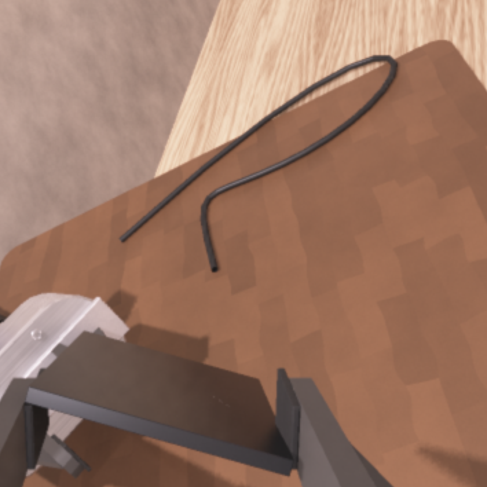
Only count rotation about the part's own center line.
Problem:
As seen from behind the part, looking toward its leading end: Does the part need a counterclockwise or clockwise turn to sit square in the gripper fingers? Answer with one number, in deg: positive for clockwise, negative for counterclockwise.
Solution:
-15
